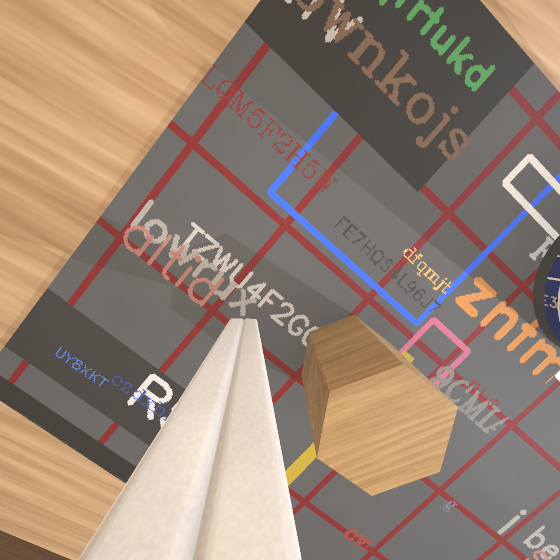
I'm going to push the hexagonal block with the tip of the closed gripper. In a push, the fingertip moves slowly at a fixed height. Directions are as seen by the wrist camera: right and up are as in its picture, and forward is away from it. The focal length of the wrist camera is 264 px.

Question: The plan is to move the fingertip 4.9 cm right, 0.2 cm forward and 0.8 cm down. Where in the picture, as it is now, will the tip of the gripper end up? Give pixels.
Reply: (387, 353)

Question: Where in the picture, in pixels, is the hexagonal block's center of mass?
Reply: (361, 387)

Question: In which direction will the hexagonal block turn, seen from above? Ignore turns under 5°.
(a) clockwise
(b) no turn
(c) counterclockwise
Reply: a

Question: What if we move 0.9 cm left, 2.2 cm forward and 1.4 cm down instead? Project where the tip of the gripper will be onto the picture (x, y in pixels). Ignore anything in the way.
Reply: (229, 354)

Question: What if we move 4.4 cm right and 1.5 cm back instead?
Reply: (395, 341)

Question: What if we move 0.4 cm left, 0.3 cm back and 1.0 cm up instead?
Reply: (230, 301)

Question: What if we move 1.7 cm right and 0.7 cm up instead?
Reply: (294, 308)

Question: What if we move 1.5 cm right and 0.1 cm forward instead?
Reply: (289, 329)
